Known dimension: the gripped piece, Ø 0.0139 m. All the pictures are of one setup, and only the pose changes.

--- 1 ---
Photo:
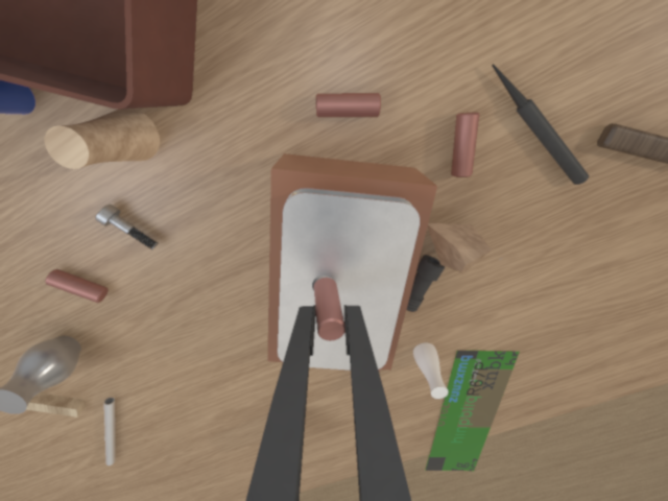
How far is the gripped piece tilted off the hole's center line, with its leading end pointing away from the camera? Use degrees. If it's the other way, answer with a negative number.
0
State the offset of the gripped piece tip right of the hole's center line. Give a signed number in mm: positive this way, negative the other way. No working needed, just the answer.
1
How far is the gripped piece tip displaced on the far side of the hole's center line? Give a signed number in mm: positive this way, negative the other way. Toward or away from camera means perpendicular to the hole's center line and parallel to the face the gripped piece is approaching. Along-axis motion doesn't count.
-2
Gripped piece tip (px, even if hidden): (325, 286)
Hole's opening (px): (323, 285)

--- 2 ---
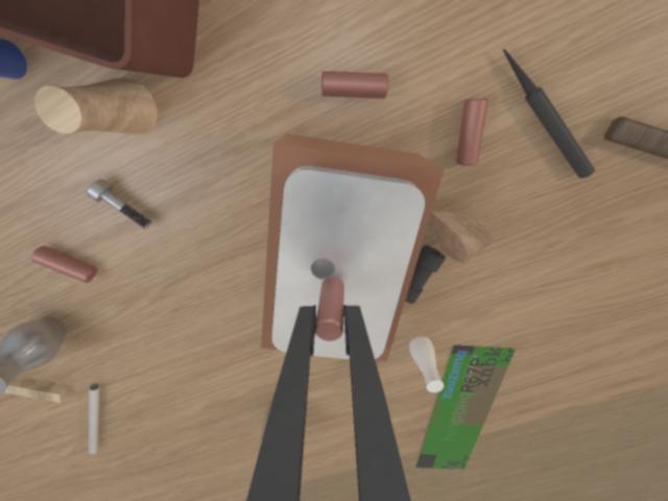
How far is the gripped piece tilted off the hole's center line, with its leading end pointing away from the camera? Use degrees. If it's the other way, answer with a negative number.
-1
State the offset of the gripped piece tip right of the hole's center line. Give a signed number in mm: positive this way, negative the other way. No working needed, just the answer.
6
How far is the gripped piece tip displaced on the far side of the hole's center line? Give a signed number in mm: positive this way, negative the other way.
10
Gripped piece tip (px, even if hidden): (332, 285)
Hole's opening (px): (322, 269)

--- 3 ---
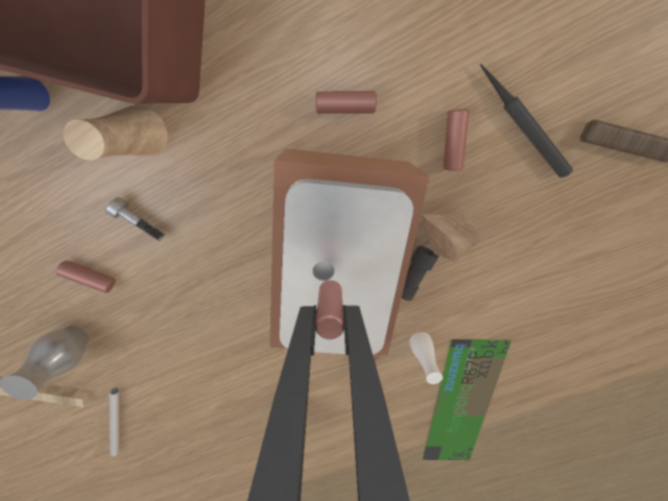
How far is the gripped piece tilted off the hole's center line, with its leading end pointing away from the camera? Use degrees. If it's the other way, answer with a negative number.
5
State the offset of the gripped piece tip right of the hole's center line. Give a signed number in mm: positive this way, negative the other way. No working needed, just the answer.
4
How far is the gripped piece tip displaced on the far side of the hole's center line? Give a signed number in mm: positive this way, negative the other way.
3
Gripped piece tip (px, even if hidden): (330, 289)
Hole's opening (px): (323, 271)

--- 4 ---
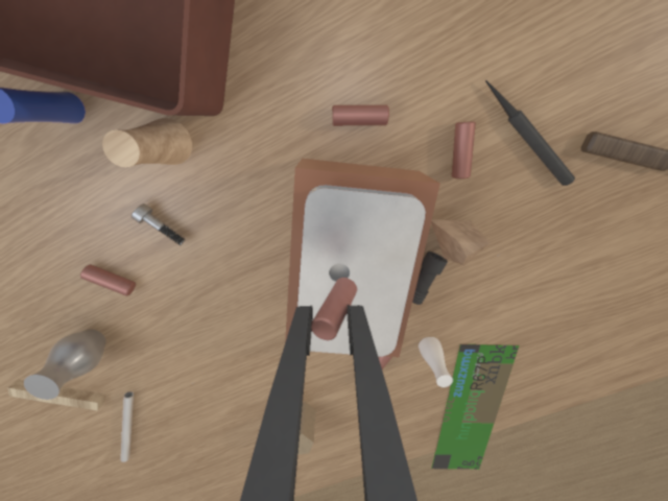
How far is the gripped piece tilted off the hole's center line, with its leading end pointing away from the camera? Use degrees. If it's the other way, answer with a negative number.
-3
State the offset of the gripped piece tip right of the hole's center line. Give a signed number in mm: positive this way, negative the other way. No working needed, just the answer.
4
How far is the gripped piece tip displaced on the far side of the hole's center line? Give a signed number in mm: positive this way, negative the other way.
-4
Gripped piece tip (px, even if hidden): (346, 286)
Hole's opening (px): (339, 273)

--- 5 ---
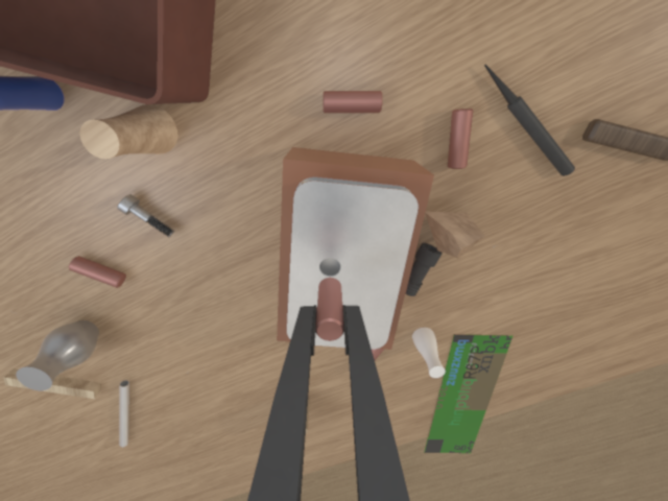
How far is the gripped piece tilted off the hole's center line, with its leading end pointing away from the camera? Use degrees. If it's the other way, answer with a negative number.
0
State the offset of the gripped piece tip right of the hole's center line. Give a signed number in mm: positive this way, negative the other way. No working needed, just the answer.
0
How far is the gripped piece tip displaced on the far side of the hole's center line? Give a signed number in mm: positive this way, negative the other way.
0
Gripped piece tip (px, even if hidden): (330, 286)
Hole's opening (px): (330, 267)

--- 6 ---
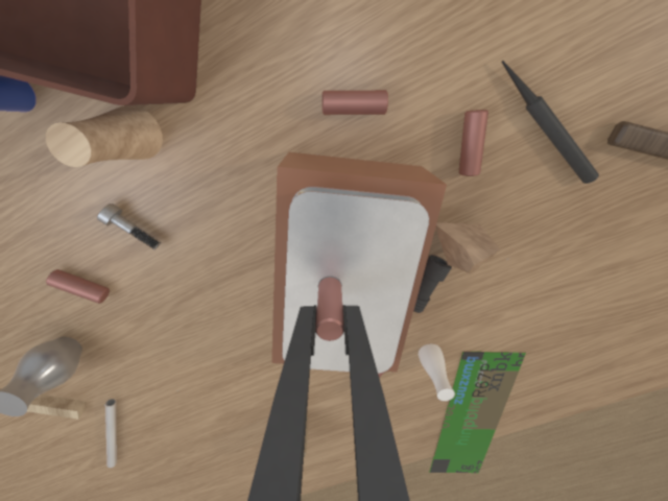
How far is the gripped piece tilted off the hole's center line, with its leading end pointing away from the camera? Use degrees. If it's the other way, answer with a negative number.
0
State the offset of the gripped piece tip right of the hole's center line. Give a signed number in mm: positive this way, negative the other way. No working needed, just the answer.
0
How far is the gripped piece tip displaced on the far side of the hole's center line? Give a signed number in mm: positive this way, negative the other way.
0
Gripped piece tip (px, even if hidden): (330, 286)
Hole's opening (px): (330, 286)

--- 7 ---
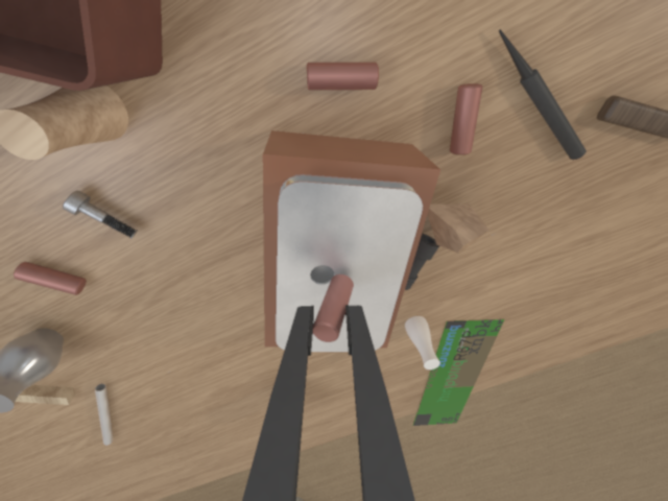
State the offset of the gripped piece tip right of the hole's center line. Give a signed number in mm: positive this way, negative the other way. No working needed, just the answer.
11
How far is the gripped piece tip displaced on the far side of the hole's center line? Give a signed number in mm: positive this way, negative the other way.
5
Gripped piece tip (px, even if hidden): (342, 282)
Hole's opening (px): (322, 275)

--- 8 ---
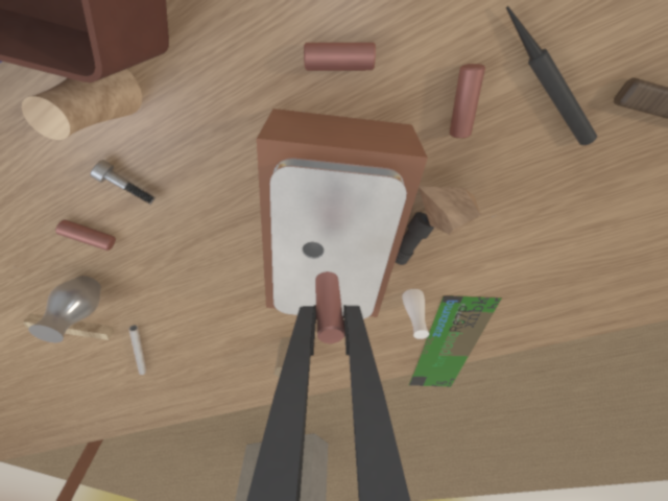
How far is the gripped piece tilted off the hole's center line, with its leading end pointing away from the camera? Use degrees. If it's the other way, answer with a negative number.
2
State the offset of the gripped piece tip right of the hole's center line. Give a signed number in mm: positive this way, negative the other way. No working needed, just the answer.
10
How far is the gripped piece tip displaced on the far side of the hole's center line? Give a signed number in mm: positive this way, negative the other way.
0
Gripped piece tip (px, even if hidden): (326, 279)
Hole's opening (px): (313, 250)
